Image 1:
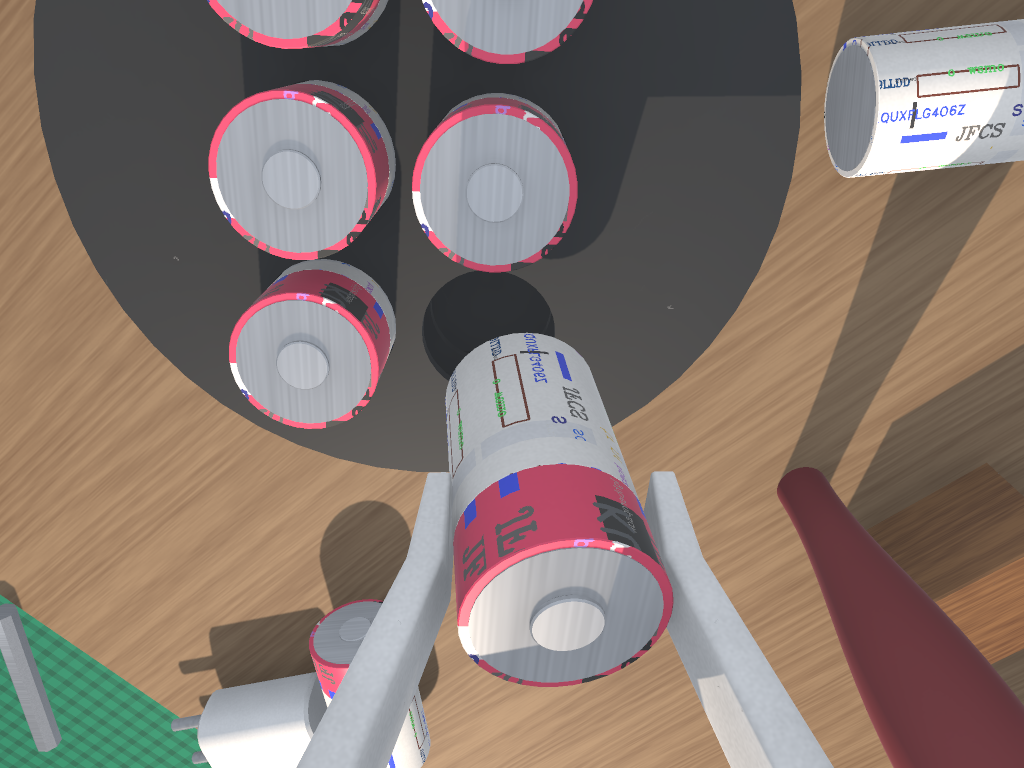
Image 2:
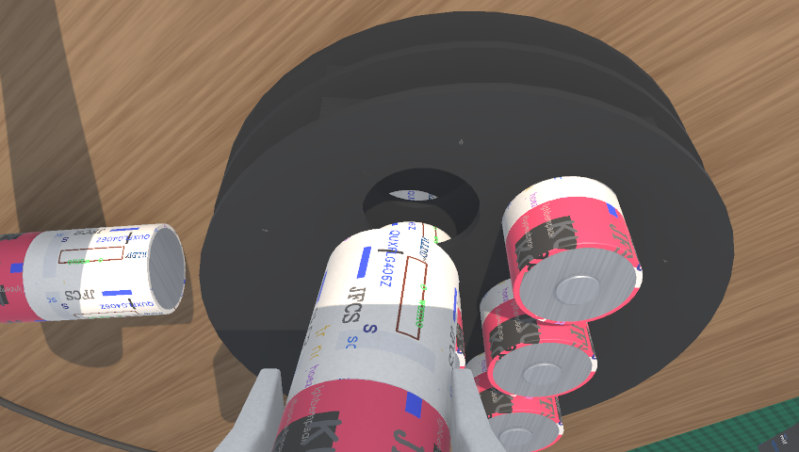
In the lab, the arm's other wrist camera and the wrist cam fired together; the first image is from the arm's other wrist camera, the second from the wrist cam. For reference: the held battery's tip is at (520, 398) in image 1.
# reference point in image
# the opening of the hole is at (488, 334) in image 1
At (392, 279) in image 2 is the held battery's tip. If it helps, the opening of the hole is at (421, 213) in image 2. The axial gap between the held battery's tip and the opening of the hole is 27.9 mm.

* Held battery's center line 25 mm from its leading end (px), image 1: (535, 469)
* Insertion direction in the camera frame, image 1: [0.01, -0.43, 0.90]
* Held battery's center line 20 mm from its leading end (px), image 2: (381, 340)
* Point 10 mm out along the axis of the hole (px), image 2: (422, 239)
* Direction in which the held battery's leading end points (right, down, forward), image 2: [0.11, -0.61, 0.78]
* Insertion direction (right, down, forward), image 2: [0.00, -0.71, 0.71]
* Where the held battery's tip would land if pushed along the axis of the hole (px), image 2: (393, 203)
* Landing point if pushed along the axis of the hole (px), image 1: (520, 348)
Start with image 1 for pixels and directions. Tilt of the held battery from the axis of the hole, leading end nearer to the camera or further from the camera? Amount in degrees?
7 deg nearer
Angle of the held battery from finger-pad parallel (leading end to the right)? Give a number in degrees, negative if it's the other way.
-6
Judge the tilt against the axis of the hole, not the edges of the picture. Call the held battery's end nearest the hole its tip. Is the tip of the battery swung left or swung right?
It's swung left.
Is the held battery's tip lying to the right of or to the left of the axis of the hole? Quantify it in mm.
8.1 mm right
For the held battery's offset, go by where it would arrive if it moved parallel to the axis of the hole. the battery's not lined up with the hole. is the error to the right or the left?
to the right
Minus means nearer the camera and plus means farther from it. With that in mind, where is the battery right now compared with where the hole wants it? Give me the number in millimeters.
+3.7 mm
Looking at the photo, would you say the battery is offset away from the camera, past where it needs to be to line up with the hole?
Yes
